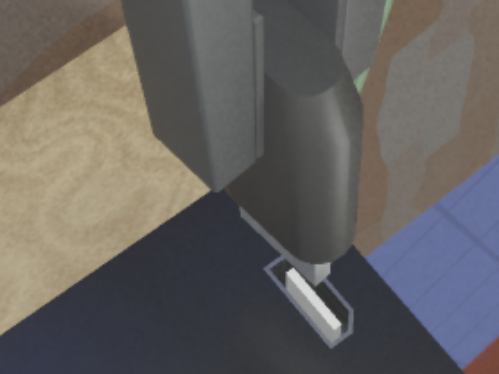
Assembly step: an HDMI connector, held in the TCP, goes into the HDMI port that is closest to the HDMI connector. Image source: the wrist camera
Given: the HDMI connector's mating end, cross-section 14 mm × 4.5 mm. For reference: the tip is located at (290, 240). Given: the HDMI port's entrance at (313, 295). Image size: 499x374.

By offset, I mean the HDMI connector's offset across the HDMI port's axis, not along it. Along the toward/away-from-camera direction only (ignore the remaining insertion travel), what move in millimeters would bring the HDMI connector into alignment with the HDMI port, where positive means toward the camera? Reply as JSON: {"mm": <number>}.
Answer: {"mm": 1}
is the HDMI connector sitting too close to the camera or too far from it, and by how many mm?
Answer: too far from the camera, 1 mm
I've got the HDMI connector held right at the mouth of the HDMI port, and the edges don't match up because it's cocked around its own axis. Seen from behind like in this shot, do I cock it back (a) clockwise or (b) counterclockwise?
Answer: a
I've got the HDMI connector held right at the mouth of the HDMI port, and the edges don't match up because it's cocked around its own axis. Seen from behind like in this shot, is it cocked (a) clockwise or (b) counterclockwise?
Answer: b
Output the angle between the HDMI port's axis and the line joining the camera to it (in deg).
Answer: 27°
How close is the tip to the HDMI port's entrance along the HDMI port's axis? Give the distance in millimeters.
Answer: 14 mm
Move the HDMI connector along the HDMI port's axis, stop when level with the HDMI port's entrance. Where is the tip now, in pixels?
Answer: (290, 291)
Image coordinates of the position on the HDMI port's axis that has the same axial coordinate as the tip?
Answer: (316, 245)
